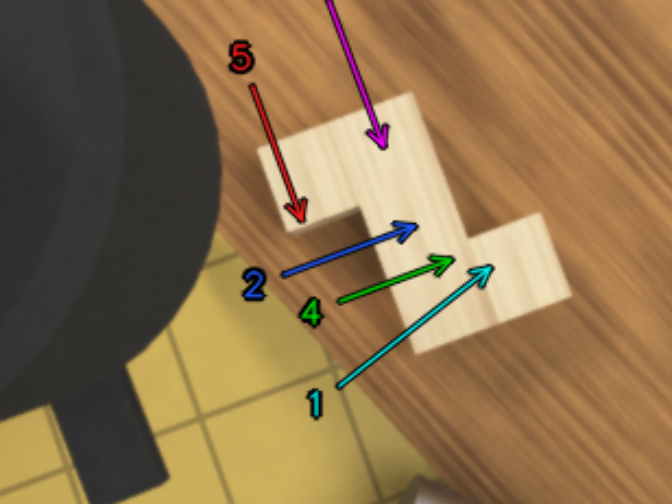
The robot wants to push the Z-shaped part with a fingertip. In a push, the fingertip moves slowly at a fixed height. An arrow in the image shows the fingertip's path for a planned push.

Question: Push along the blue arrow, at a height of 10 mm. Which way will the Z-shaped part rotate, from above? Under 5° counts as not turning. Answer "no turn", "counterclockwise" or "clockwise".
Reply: no turn
